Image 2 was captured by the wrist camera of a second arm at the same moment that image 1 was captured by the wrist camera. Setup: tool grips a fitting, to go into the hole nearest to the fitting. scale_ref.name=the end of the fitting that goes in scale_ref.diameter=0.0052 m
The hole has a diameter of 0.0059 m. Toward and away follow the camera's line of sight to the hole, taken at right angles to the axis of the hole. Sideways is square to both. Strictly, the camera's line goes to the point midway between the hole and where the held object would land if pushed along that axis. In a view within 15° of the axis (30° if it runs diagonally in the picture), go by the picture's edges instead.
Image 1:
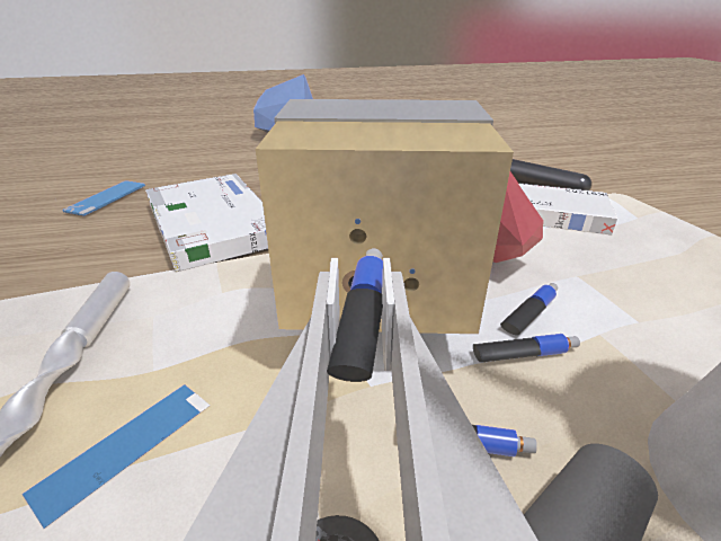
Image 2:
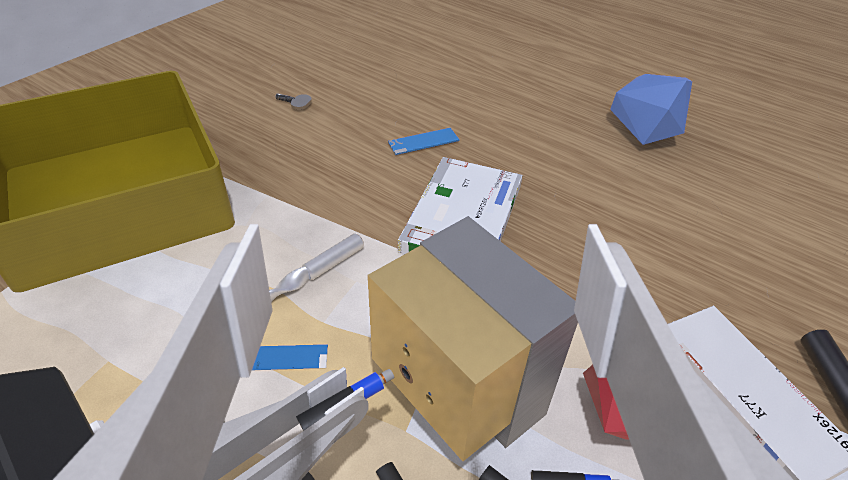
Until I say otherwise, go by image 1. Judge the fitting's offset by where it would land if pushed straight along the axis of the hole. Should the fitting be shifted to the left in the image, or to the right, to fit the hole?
It should be shifted to the left.
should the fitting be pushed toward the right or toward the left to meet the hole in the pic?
toward the left
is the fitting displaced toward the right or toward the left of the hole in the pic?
toward the right
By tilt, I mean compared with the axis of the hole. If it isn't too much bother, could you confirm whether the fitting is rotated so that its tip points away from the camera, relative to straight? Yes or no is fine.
No
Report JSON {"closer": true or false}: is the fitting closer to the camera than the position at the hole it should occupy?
{"closer": true}
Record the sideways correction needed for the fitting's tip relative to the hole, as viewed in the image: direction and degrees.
Left, 6°
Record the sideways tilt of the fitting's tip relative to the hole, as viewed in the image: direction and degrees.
Right, 6°
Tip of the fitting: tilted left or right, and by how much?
Right by 6°
